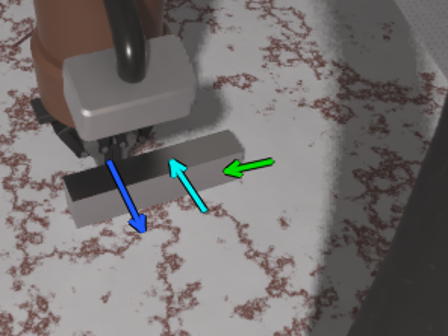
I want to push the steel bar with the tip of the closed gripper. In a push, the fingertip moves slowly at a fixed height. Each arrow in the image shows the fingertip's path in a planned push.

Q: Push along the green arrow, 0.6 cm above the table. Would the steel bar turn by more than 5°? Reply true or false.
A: false
